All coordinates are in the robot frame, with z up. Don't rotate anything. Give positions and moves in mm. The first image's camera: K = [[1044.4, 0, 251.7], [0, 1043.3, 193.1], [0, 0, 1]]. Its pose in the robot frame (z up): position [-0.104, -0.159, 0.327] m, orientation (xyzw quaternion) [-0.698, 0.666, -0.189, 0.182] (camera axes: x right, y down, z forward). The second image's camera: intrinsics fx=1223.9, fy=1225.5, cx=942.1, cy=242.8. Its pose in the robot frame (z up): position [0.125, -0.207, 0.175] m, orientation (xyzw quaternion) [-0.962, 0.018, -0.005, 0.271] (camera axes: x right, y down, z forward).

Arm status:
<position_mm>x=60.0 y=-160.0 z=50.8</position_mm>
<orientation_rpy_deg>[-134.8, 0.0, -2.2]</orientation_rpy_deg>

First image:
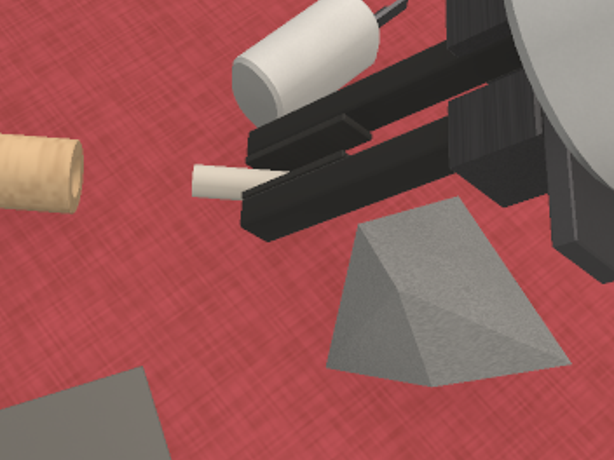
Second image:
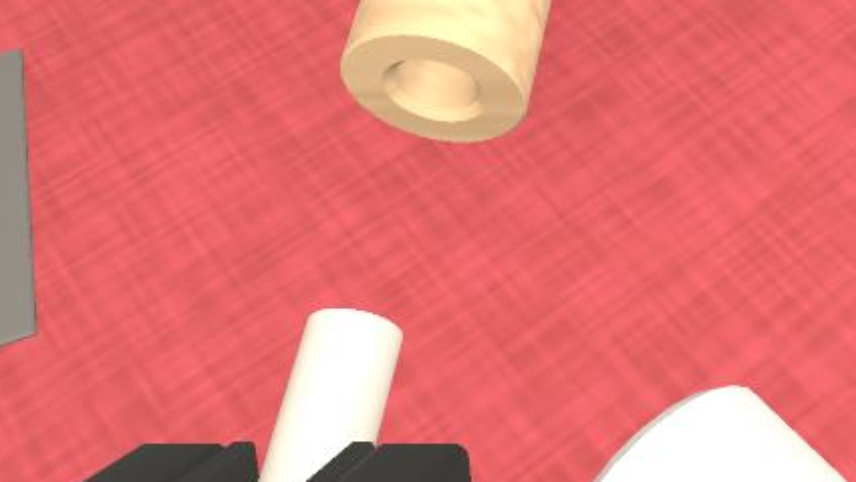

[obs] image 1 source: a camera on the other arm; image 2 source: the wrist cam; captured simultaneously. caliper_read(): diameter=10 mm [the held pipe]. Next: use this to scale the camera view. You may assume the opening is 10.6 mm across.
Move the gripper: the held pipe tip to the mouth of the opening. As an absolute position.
x=61.3 y=-123.4 z=47.7
